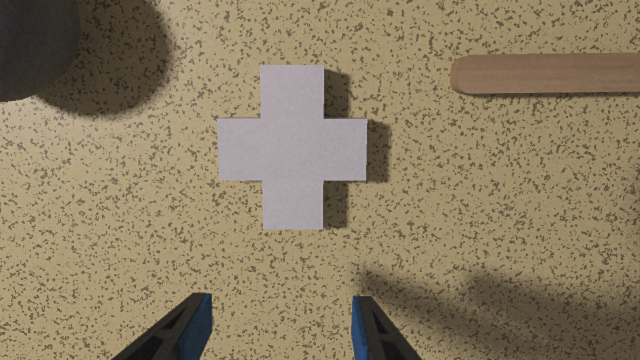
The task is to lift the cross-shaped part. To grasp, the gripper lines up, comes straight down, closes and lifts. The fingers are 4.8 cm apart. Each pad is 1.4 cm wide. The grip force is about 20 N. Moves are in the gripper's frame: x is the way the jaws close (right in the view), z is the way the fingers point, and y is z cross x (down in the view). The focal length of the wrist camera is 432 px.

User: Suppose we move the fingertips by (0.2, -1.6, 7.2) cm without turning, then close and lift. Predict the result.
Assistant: It's held firmly, and lifts cleanly.

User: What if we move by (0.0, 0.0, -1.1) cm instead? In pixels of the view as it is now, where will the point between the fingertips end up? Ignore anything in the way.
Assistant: (279, 329)

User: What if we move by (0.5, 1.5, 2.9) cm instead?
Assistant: (299, 312)

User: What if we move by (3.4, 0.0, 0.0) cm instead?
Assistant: (379, 315)
